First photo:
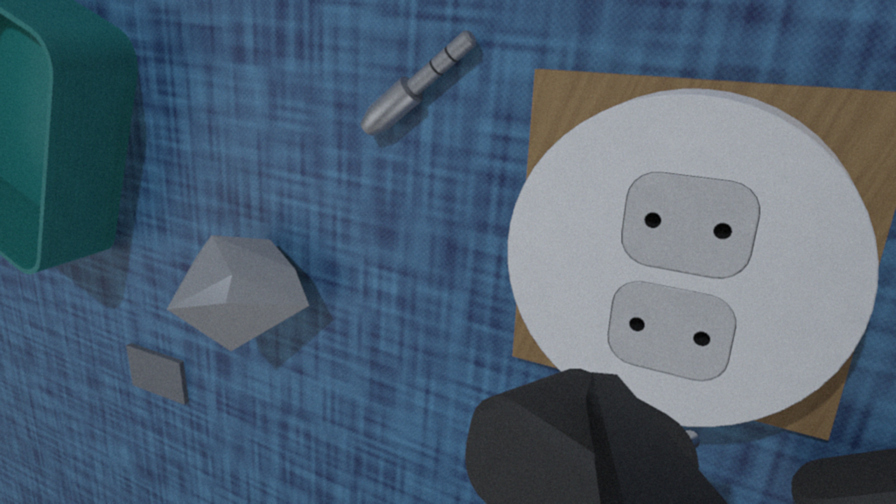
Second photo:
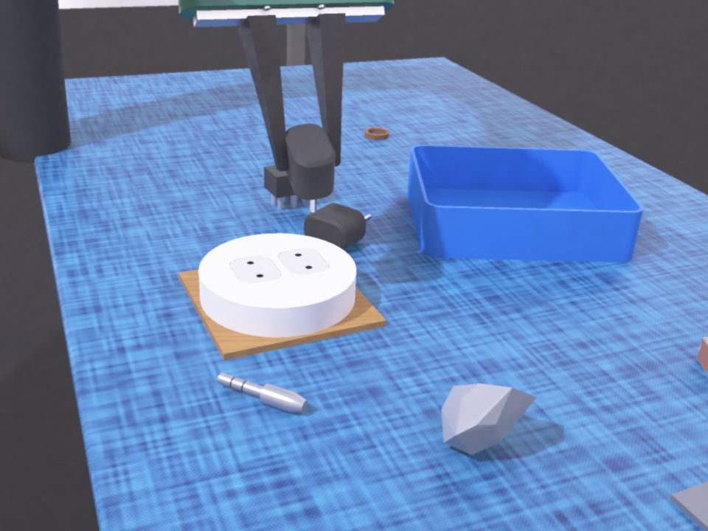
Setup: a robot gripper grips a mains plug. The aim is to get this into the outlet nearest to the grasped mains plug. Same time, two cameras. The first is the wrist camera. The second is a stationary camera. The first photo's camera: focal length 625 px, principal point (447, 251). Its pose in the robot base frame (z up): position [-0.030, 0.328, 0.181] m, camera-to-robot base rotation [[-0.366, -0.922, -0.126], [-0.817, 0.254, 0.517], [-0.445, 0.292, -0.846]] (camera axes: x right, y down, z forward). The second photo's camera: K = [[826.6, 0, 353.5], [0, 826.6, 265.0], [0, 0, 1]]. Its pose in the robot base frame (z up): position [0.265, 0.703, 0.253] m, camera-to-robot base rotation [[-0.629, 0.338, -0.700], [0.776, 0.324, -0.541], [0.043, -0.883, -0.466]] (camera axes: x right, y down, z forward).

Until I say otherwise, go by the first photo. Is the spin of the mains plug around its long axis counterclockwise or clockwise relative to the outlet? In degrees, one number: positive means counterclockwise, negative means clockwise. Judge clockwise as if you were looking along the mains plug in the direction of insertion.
-5

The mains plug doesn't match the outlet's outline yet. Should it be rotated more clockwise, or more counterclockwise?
It should be rotated more counterclockwise.

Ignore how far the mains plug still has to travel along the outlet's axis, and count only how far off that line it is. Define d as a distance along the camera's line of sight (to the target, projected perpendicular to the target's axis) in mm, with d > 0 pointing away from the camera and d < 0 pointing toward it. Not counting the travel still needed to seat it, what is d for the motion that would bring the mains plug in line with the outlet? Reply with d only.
-3.9

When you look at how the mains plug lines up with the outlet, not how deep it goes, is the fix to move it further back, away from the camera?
No

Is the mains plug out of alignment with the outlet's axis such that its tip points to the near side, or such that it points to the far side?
far side

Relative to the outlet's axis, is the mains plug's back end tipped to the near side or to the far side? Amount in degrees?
near side, 6 degrees

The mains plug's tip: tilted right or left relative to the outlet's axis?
right

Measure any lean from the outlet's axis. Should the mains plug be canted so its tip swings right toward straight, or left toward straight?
Left
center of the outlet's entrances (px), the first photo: (668, 331)
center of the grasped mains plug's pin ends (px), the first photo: (656, 418)
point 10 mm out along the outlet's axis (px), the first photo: (663, 345)
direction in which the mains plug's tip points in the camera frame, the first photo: [0.72, -0.08, 0.69]
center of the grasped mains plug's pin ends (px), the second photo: (308, 200)
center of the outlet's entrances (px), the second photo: (303, 261)
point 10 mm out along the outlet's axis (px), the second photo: (303, 247)
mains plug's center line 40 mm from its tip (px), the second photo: (309, 154)
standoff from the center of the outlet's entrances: 42.1 mm
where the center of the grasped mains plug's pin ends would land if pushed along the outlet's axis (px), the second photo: (307, 257)
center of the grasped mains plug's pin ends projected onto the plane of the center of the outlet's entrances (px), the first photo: (678, 346)

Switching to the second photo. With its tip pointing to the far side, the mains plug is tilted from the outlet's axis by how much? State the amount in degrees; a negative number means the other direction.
22

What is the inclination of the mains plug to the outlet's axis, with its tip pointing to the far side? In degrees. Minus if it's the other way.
22
